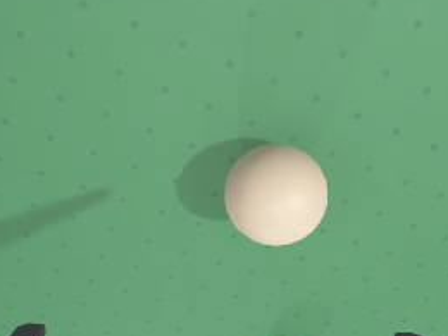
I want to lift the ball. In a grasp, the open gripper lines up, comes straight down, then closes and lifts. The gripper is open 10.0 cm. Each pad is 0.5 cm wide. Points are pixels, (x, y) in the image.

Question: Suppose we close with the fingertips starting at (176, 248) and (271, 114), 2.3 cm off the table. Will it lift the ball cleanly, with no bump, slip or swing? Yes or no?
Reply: No
